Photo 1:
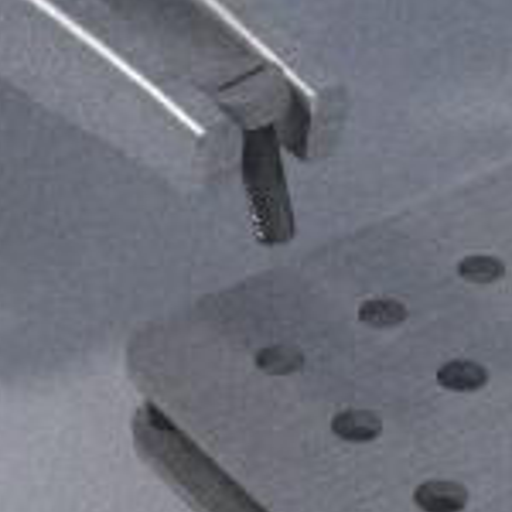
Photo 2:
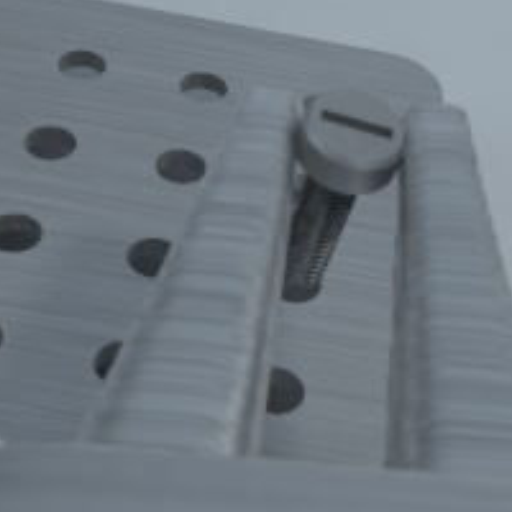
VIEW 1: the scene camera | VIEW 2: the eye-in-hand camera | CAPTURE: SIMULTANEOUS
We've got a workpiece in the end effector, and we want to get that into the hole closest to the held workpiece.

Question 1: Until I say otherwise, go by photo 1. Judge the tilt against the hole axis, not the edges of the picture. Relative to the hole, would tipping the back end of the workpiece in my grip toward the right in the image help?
Yes
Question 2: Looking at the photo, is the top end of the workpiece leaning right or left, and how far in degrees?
Left, 9°
